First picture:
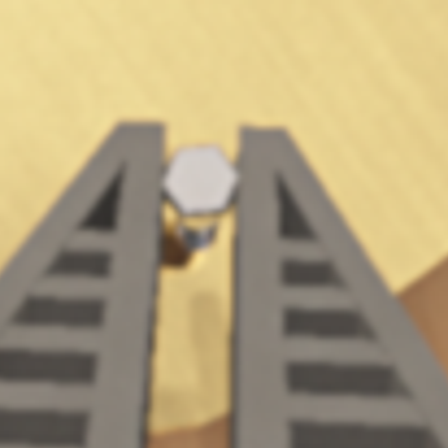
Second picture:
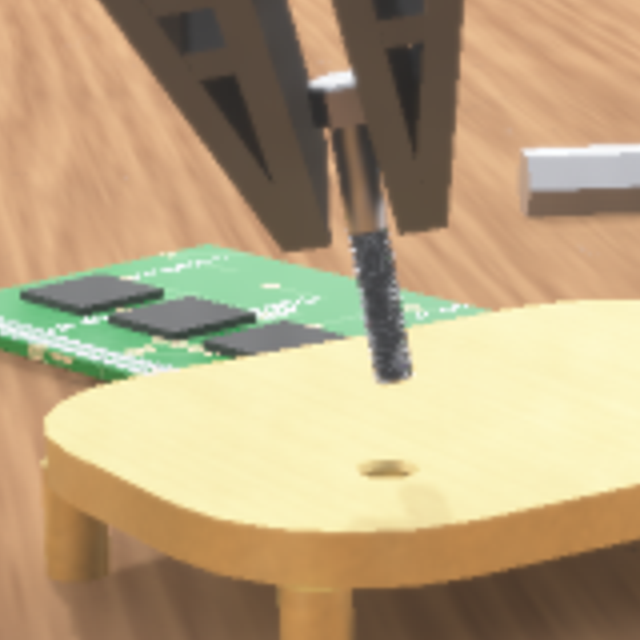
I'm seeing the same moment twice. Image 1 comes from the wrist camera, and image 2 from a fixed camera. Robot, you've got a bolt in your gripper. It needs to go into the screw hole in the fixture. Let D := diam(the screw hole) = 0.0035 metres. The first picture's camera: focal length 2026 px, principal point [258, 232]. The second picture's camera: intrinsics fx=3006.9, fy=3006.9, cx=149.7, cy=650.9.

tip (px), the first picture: [198, 233]
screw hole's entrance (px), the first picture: [176, 247]
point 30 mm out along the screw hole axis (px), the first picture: [254, 166]
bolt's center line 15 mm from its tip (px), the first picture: [199, 197]
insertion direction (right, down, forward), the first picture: [-0.20, 0.18, 0.96]
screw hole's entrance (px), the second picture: [386, 469]
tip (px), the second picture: [394, 378]
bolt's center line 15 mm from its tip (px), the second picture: [357, 169]
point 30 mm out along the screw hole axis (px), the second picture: [387, 40]
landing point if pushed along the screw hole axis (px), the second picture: [393, 469]
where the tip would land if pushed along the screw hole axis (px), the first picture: [183, 248]
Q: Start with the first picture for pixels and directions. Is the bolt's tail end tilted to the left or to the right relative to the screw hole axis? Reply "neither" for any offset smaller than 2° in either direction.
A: left
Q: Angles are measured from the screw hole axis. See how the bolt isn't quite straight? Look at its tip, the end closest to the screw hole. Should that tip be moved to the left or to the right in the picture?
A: Left
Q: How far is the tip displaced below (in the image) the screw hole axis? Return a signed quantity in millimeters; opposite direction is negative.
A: 0.1
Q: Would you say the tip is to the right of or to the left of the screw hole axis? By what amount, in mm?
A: 0.5 mm right
